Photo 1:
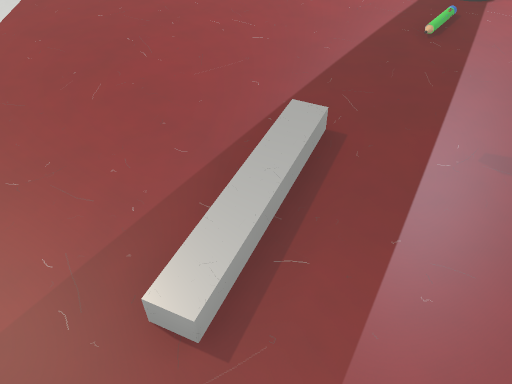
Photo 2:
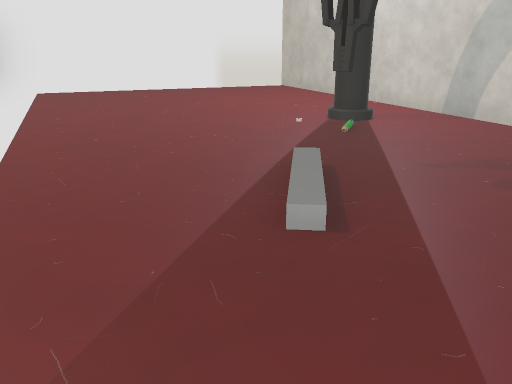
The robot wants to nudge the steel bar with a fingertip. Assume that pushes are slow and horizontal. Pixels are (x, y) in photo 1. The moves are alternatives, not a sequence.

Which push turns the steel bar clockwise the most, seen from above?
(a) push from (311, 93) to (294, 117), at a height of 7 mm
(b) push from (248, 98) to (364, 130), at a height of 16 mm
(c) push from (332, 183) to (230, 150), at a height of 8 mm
(b)
